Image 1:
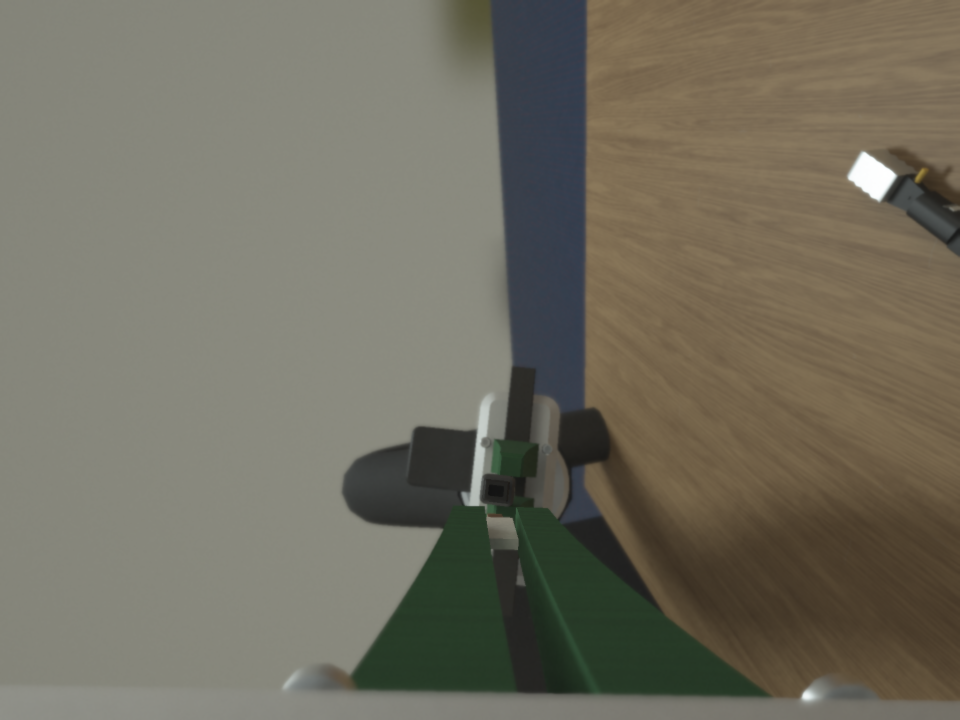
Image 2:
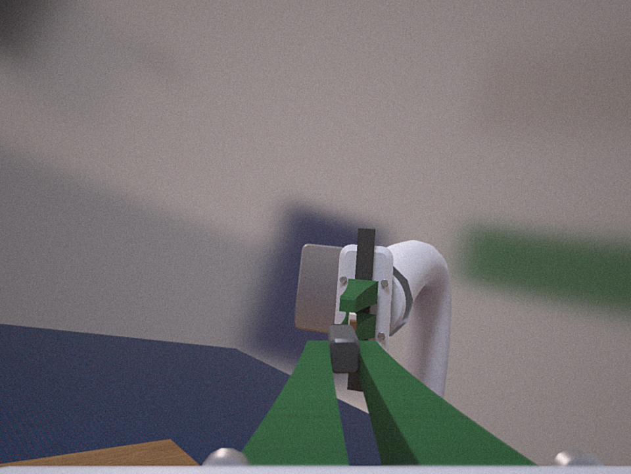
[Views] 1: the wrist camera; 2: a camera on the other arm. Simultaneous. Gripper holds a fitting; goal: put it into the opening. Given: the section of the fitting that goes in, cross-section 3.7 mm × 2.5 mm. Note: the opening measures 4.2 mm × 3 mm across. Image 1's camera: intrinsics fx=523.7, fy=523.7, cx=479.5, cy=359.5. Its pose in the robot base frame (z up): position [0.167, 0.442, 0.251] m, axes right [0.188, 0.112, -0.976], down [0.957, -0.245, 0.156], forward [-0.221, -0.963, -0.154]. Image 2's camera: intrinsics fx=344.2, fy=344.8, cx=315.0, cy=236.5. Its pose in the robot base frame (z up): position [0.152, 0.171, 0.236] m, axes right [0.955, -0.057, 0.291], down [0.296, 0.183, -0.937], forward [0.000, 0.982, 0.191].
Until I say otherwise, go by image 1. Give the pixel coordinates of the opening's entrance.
(496, 490)
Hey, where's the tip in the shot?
(494, 518)
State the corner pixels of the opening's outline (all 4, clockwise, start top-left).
(489, 484), (504, 486), (503, 497), (487, 495)
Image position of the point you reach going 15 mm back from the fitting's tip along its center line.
(498, 530)
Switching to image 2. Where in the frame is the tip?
(353, 326)
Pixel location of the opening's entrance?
(339, 333)
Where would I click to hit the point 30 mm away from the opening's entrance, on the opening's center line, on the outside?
(334, 314)
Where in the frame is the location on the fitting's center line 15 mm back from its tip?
(351, 321)
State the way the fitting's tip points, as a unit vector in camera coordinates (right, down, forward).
[-0.07, -0.11, -0.99]
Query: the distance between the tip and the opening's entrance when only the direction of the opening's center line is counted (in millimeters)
12.8
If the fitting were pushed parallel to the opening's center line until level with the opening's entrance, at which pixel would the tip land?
(357, 335)
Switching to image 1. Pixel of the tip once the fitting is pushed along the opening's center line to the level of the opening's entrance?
(496, 514)
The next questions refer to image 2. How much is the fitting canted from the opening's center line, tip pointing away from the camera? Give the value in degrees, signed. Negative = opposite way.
-7.6
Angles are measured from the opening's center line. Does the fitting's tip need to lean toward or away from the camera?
It needs to lean away from the camera.
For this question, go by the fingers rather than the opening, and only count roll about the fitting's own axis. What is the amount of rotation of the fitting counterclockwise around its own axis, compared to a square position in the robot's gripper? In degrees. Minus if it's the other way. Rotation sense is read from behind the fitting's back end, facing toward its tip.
0.0
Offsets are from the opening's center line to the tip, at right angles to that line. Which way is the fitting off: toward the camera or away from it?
Away from the camera, 2.8 mm.
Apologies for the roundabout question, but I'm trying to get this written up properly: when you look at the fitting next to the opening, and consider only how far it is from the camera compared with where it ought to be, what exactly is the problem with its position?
It's too far from the camera
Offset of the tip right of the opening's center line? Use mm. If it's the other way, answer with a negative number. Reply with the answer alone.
5.6
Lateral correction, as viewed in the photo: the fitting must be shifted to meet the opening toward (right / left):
Left
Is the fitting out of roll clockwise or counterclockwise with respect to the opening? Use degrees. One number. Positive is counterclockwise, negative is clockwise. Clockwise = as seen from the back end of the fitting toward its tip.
4.5
